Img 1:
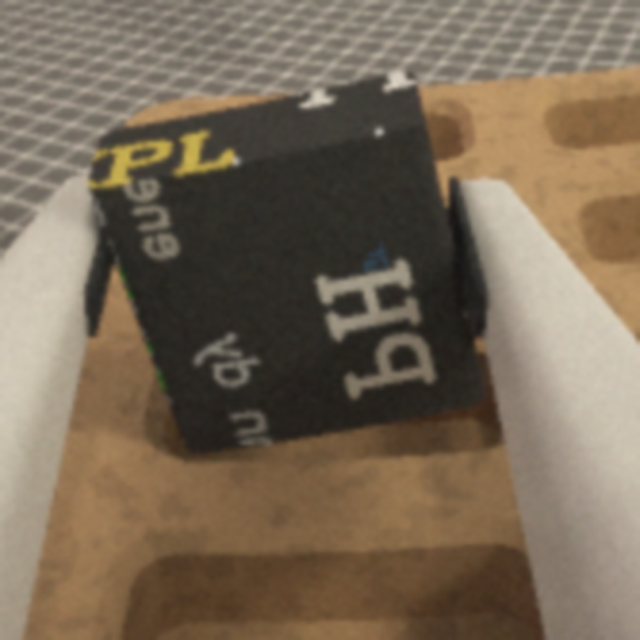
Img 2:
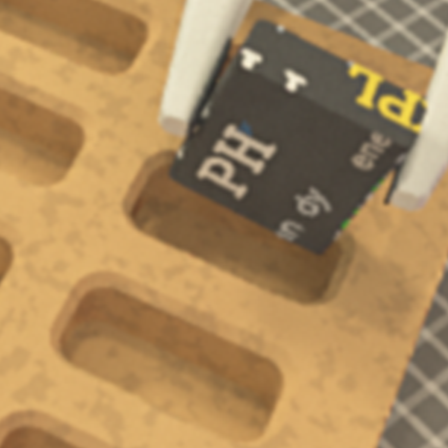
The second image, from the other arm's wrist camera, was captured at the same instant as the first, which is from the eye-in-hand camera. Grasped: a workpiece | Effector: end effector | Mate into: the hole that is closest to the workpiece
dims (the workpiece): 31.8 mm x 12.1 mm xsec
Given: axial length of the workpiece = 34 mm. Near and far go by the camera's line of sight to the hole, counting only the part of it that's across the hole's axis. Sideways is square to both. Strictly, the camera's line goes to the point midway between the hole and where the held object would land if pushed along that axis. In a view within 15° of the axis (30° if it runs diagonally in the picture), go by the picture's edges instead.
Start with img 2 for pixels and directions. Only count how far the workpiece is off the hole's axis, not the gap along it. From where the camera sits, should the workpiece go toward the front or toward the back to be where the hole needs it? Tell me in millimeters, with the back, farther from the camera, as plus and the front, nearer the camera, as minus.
-5.0 mm

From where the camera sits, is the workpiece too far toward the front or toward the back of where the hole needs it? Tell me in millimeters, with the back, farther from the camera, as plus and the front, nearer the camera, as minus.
+5.0 mm

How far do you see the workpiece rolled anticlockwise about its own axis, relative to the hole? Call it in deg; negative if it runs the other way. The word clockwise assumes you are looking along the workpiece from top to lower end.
3

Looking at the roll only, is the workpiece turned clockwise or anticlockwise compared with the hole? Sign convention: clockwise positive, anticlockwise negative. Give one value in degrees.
-3

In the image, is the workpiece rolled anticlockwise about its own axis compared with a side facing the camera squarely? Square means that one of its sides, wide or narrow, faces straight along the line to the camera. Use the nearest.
yes

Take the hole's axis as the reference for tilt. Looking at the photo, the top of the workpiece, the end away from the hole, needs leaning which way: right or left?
left

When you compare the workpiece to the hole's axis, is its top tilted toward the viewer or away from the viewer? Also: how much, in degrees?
0 degrees
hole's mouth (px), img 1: (336, 393)
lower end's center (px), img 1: (333, 397)
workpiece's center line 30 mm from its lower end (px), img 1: (265, 168)
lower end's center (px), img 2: (253, 194)
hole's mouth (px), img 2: (238, 225)
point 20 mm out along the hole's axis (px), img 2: (266, 157)
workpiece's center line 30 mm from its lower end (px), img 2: (323, 97)
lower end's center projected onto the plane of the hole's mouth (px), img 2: (248, 206)
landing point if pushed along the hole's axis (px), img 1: (335, 422)
